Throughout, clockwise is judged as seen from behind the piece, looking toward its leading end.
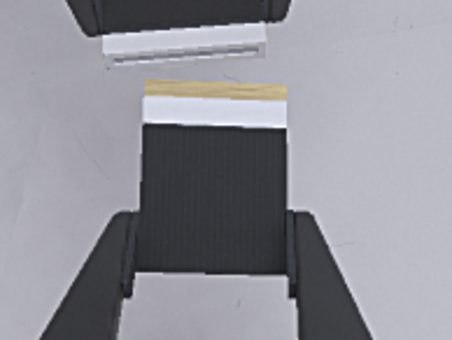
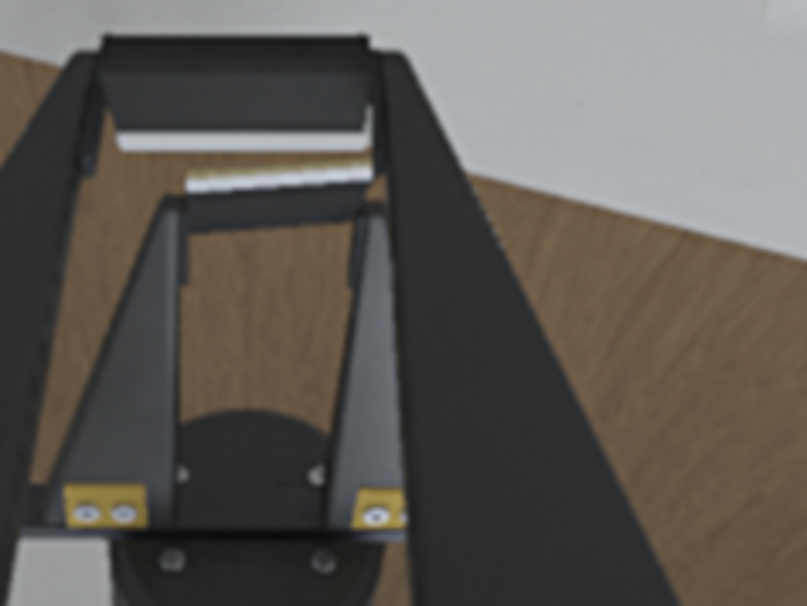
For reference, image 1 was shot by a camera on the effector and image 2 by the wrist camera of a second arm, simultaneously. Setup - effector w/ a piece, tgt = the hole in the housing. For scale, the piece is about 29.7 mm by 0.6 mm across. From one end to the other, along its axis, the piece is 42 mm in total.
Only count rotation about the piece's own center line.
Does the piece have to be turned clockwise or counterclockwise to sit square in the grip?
Counterclockwise
